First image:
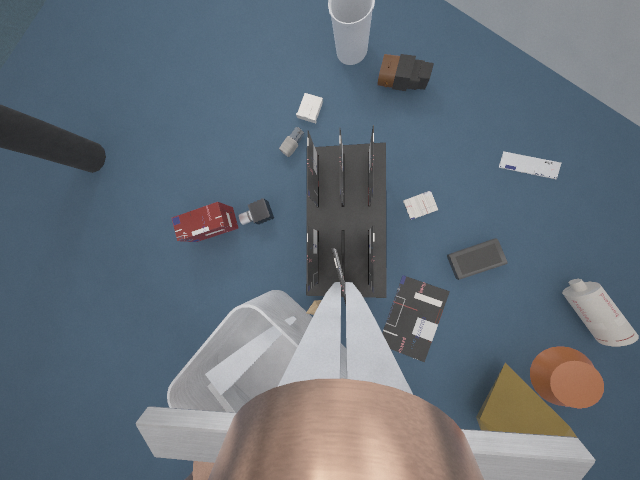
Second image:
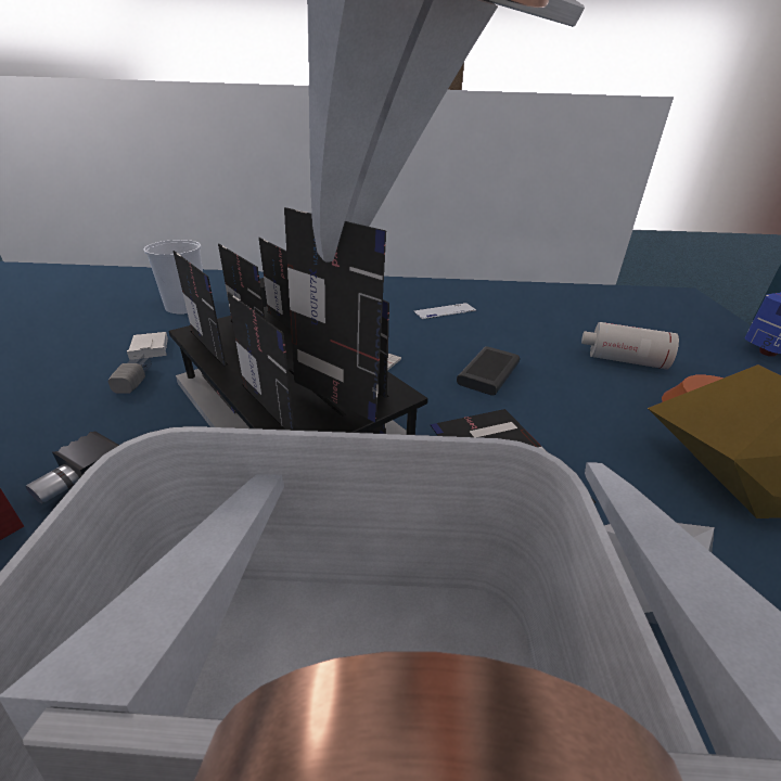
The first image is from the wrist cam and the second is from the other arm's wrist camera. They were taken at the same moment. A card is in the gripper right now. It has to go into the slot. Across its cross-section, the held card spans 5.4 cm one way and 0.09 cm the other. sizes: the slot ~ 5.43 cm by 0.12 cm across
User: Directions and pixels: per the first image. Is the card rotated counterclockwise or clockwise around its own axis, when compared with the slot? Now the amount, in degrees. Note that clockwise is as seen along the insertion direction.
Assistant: 14° counterclockwise

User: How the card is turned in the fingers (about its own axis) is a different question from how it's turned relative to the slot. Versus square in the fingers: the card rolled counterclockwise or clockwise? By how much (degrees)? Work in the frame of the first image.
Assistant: 14° counterclockwise

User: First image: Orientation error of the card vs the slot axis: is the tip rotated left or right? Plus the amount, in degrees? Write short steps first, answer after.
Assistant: Tip at (342, 275)
50 mm back along its center line: (342, 281)
If it were straight, that would be at (339, 281)
The difference has a component of 2.9 px right
At about 1.26 px/mm, that's 2.9 / 1.26 = 2.3 mm
Its rear end leans asin(2.3 / 50) = 3° that way, so its tip points left
Answer: 3° left

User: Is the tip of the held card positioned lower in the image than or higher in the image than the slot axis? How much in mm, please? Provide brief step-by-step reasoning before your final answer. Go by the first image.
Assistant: Tip at (342, 275), slot at (343, 257)
Gap along the axis ≈ 3.6 mm
Pushed straight in, it lands at (342, 275)
Its miss has a component of 17.8 px toward the bottom of the picture
Scale that way ≈ 0.97 px/mm
Offset = 17.8 / 0.97 = 18.4 mm
Answer: 18.4 mm lower
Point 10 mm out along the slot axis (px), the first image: (342, 257)
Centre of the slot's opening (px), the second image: (314, 390)
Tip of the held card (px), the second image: (332, 400)
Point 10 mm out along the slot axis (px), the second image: (313, 374)
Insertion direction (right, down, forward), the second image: [-0.03, 0.84, 0.55]
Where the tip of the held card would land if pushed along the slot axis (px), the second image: (333, 406)

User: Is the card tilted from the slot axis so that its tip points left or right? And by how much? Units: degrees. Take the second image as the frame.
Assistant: 2° left

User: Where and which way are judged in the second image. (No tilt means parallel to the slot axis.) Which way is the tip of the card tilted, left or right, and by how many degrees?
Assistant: Left, 2 degrees
